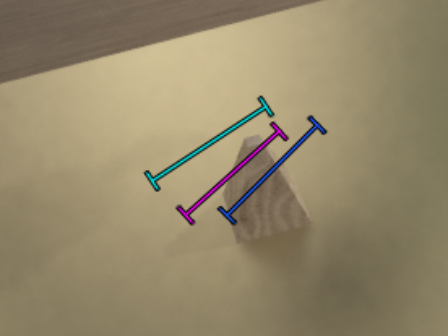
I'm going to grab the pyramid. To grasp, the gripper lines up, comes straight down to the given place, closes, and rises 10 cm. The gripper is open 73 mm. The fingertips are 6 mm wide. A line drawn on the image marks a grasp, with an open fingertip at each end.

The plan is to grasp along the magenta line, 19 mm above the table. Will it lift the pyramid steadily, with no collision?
No
